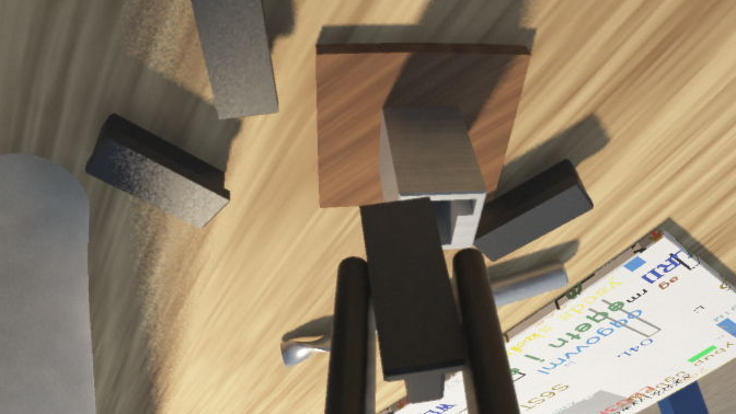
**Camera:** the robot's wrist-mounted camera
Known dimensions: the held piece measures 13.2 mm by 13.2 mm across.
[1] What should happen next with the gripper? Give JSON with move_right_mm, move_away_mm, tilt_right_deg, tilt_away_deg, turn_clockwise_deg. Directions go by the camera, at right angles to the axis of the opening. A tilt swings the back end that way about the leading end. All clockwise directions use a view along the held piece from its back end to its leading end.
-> {"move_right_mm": 8.4, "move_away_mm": 12.3, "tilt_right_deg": 0, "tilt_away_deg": 0, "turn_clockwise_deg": 7}
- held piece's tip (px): x=396, y=221
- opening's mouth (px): x=438, y=223
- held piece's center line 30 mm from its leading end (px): x=421, y=357
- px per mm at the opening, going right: 4.6
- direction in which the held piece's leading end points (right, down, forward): [-0.12, -0.79, 0.60]
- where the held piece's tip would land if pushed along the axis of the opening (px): x=391, y=193
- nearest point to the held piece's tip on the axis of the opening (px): x=444, y=250
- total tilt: 0°
